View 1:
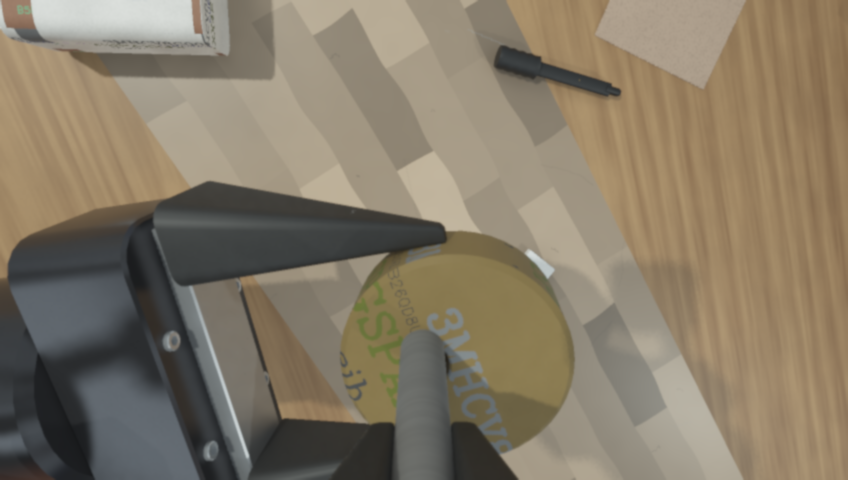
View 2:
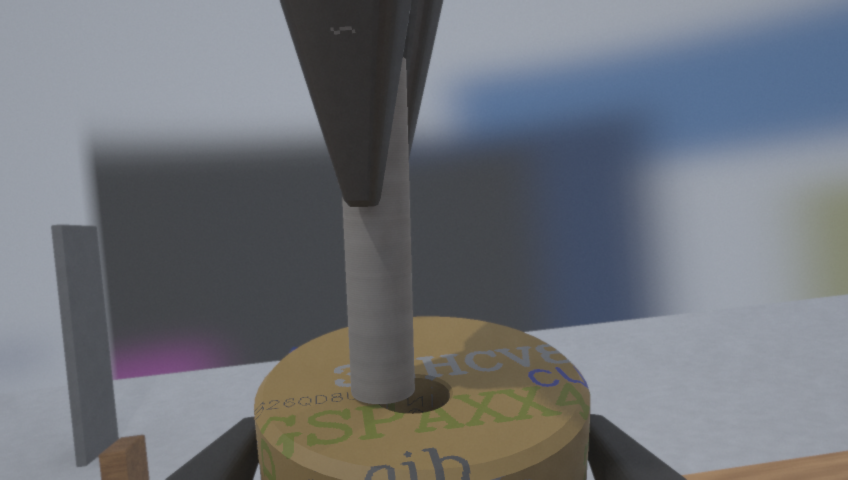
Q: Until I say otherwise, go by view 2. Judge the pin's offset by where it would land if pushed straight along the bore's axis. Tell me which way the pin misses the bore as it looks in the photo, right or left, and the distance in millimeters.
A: Left, 5 millimeters
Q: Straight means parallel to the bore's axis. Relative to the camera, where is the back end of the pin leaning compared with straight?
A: Away from the camera
